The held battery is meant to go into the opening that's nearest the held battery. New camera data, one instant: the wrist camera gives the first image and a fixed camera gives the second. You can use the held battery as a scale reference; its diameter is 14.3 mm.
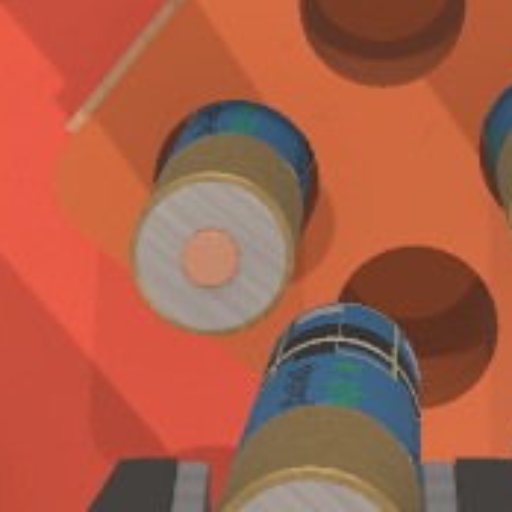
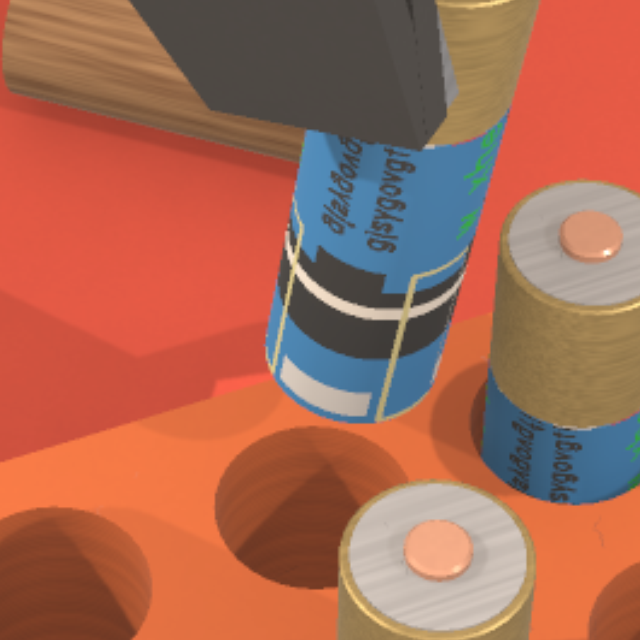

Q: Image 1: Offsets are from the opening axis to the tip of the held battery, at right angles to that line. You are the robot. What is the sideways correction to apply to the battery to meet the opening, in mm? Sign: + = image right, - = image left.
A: +7.0 mm
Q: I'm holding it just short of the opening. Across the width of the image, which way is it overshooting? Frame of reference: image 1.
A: To the left.
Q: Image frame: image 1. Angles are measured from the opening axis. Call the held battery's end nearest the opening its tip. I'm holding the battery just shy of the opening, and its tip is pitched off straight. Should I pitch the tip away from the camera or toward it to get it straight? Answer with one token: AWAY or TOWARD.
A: TOWARD
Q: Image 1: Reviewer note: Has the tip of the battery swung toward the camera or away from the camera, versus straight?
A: The tip has swung 7° away from the camera.
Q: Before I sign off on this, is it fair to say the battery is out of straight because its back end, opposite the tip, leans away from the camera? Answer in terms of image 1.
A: No
